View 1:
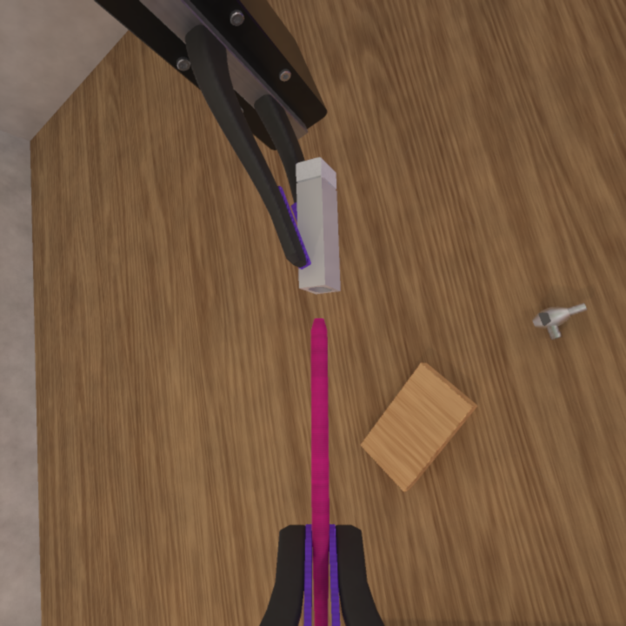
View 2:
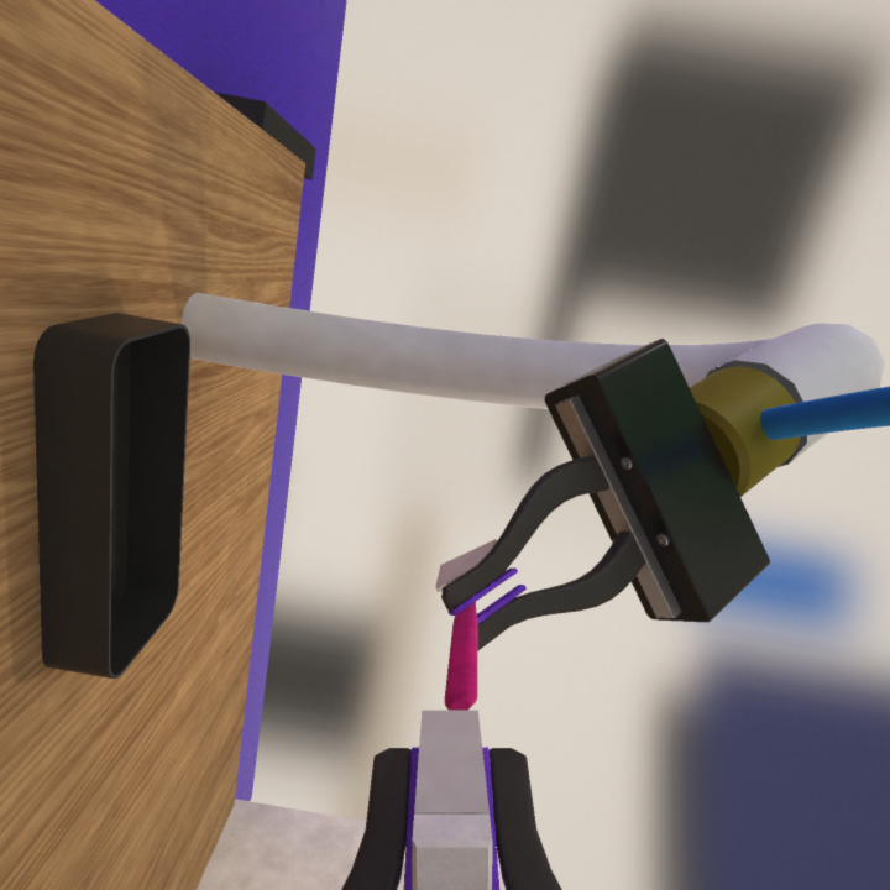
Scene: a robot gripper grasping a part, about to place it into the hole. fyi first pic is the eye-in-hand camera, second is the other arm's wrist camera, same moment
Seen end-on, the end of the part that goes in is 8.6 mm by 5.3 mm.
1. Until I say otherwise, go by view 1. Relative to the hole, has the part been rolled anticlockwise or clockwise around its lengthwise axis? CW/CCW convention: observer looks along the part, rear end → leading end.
clockwise
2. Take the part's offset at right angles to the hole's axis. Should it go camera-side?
No.
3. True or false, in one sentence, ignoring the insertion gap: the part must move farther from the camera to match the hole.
True, it must move farther from the camera.
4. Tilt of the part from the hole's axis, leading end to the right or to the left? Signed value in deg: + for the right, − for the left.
1.3
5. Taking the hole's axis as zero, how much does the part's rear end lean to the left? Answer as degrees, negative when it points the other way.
1.3
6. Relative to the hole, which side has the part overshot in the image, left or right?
Left
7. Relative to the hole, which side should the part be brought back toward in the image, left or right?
Right
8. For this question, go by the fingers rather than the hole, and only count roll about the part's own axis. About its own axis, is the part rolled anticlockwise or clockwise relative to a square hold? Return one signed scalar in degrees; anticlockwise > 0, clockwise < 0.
0.0
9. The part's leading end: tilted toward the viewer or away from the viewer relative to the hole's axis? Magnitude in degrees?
away, 2.7 deg
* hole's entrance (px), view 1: (320, 289)
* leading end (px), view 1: (319, 319)
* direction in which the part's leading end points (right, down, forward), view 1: [0.00, -0.98, 0.19]
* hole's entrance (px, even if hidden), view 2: (450, 730)
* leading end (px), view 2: (460, 706)
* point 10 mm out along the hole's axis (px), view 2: (449, 708)
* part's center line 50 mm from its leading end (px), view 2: (464, 632)
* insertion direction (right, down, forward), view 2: [0.00, 0.07, -1.00]
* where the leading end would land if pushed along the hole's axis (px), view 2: (461, 728)
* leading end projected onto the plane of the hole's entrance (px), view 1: (318, 288)
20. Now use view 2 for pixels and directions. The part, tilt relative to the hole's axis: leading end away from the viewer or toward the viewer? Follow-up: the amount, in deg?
toward, 0.2 deg
